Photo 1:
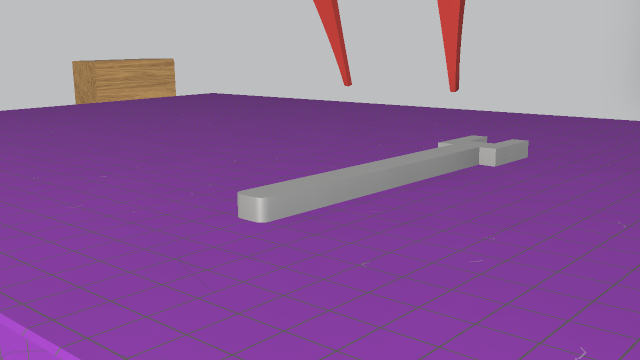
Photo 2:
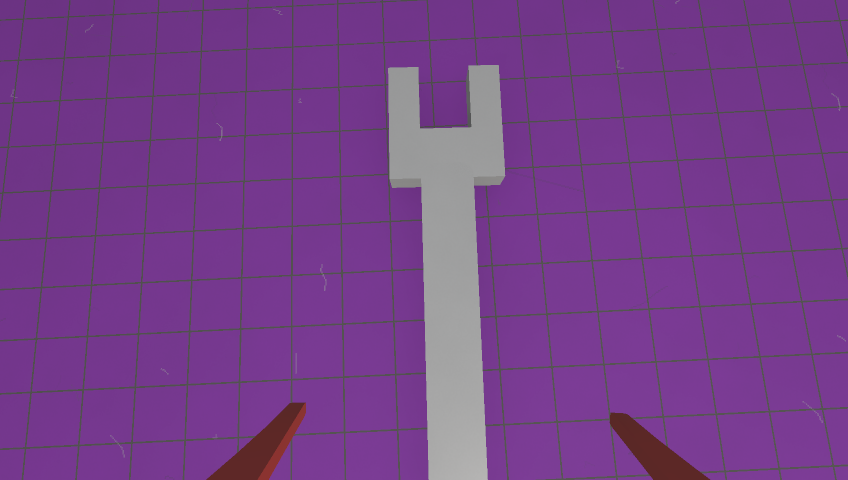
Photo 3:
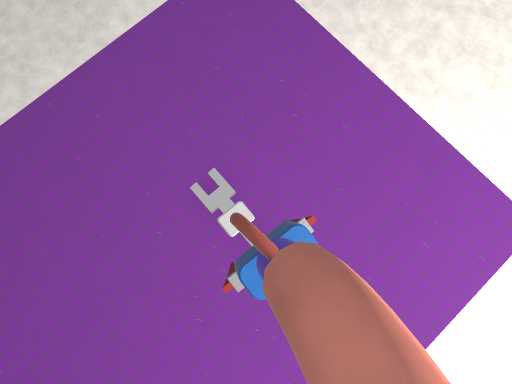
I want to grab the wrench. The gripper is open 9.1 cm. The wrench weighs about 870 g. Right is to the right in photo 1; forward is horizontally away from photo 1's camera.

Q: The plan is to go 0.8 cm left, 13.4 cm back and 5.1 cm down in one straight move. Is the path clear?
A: Yes.
